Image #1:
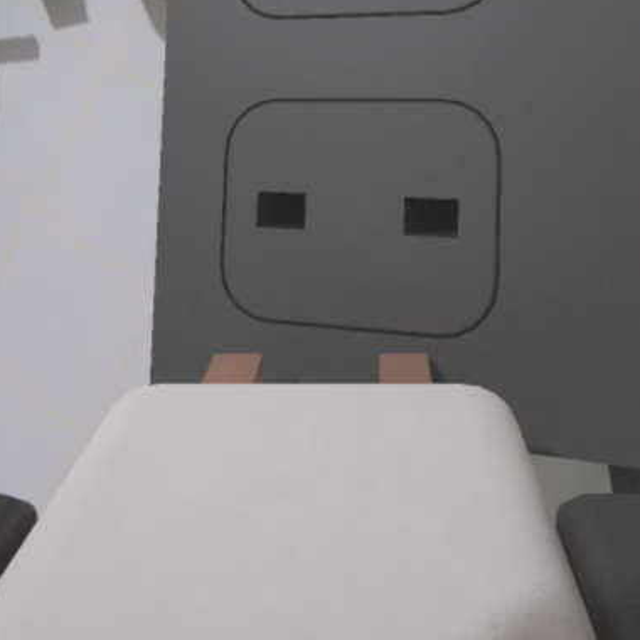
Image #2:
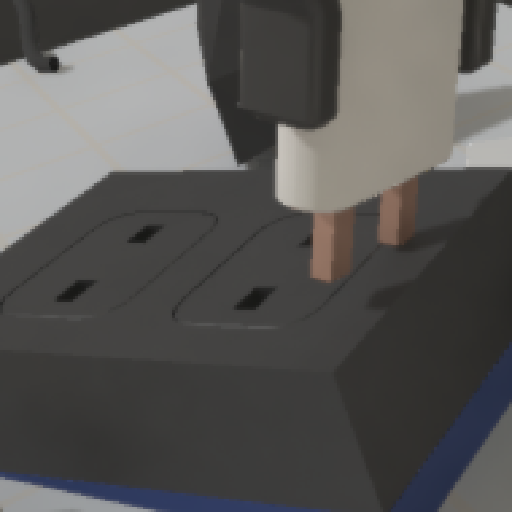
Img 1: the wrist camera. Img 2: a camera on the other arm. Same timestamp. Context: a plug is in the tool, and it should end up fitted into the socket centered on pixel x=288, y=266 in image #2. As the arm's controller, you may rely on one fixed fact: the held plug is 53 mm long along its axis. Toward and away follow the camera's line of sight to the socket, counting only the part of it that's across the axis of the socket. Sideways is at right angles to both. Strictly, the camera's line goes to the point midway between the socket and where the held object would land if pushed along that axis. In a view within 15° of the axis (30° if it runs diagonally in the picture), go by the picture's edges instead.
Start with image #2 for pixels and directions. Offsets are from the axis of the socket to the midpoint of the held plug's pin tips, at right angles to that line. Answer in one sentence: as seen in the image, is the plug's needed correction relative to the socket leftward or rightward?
Its needed correction is leftward.
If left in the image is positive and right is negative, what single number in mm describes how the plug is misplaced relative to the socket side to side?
-13.6 mm
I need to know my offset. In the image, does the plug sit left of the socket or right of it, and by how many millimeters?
Right of it, 13.6 mm
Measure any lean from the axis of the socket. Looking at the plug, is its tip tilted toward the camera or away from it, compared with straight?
toward
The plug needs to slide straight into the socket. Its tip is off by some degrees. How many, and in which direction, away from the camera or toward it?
3 degrees, toward the camera.
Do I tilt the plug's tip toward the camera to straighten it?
No.
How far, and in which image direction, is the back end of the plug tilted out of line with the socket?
20° to the right
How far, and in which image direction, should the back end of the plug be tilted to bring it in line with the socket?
20° to the left
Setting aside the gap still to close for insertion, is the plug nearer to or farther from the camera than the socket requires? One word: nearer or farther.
nearer
